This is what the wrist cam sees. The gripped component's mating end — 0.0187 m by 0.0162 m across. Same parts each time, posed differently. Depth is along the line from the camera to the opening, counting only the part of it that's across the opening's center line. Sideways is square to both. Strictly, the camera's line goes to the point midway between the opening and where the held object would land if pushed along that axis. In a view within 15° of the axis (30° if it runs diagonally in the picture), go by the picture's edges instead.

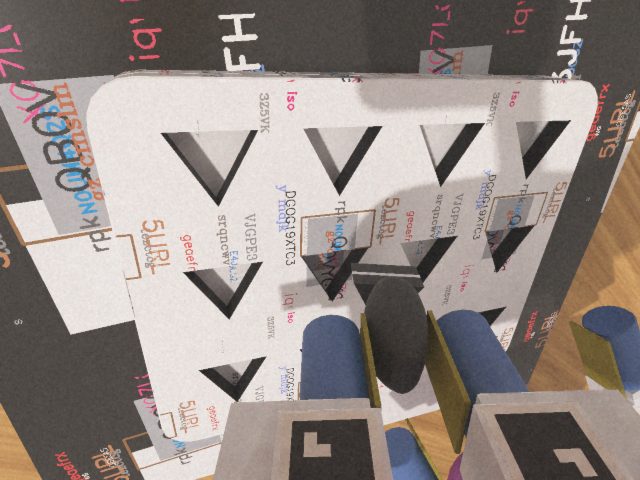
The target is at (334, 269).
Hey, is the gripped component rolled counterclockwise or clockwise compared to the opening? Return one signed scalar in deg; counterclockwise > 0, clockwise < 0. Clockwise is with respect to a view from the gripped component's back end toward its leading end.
-2

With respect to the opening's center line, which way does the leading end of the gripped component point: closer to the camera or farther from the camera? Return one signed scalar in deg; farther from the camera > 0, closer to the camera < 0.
+11

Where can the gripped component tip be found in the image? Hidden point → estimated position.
(380, 279)

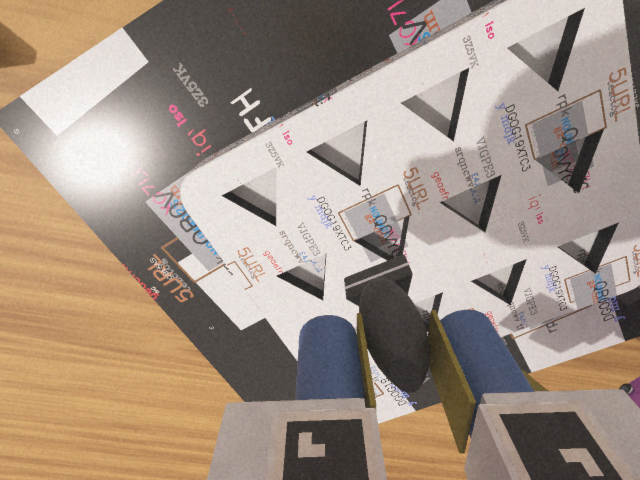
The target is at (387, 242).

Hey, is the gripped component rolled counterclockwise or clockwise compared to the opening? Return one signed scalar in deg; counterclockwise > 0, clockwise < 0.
-2

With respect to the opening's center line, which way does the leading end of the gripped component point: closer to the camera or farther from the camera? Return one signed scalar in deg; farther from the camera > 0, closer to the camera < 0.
0

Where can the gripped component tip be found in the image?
(380, 279)

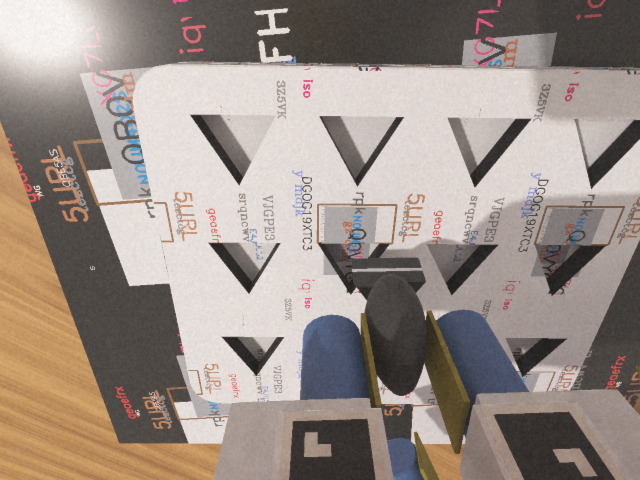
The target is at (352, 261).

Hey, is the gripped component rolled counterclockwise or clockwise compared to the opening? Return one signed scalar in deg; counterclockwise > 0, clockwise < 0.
+3

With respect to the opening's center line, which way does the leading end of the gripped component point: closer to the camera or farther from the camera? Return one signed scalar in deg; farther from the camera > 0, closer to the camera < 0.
-6

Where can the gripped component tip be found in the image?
(383, 272)

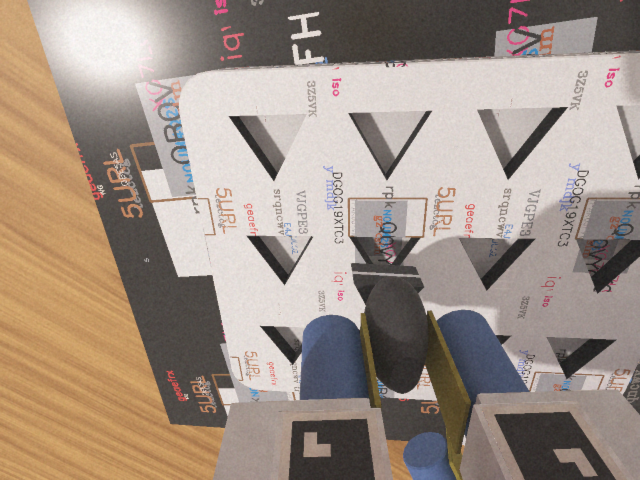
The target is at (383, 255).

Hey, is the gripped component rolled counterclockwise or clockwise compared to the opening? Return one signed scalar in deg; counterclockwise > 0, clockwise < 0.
-6

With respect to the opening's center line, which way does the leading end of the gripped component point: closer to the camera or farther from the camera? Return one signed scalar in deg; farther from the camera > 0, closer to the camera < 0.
-1

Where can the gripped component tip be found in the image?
(380, 279)
